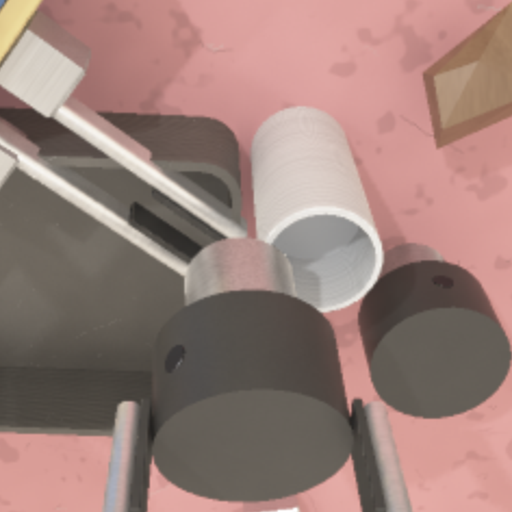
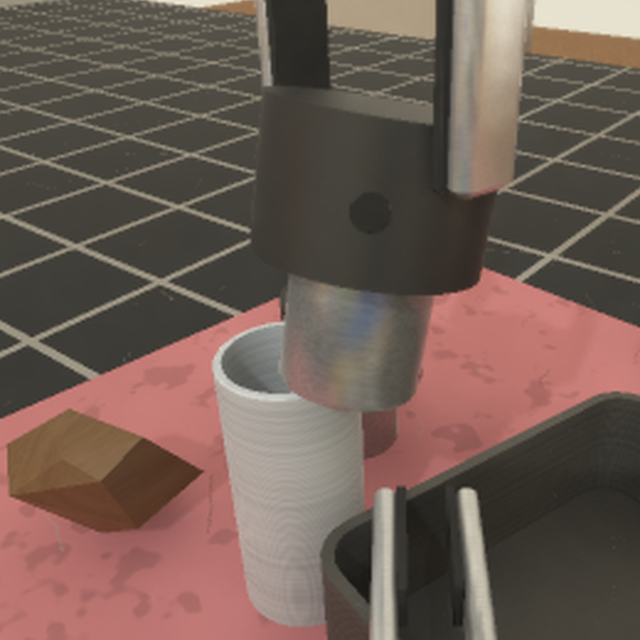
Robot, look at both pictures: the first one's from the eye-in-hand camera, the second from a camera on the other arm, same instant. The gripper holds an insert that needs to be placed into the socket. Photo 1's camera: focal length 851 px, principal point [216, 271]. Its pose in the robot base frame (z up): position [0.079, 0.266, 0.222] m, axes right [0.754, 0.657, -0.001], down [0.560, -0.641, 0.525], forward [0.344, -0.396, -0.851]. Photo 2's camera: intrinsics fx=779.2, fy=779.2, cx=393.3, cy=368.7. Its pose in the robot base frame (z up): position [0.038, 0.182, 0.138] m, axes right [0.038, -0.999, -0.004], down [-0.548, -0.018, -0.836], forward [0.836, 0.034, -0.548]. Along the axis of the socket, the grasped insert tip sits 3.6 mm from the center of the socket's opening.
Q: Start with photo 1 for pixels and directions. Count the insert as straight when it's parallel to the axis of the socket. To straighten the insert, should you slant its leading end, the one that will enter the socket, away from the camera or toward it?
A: away
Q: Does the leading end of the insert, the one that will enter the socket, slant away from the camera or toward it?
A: toward
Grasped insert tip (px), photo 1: [238, 274]
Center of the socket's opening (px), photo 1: [321, 262]
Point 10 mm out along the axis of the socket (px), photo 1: [326, 287]
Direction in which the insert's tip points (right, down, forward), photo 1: [-0.04, -0.71, 0.70]
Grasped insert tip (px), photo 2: [348, 381]
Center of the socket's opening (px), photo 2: [286, 356]
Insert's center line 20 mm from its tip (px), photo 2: [364, 268]
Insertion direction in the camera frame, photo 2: [0.00, 0.84, 0.55]
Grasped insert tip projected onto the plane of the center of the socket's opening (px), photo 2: [349, 398]
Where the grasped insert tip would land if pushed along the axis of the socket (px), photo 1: [238, 266]
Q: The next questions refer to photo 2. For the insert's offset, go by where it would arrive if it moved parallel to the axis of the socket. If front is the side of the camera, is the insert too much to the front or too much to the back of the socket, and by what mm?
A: Too much to the front, 15 mm.
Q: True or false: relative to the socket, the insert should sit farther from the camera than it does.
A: True
